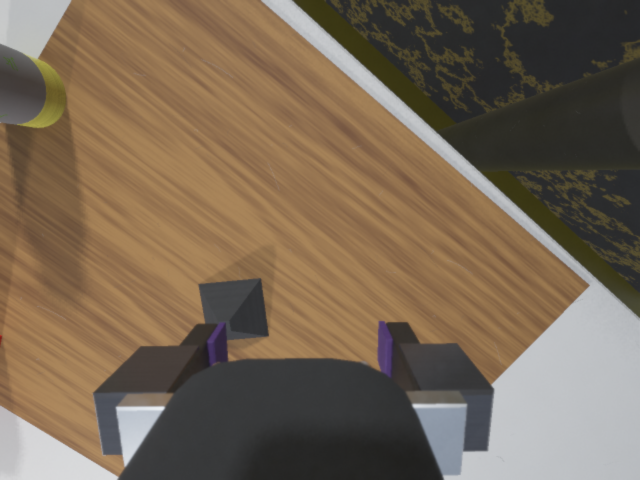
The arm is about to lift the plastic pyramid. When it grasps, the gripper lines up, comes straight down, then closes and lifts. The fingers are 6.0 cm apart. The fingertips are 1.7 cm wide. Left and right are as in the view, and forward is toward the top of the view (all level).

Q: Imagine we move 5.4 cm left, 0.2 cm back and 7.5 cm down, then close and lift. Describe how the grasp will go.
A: The fingers miss it, and close on air.
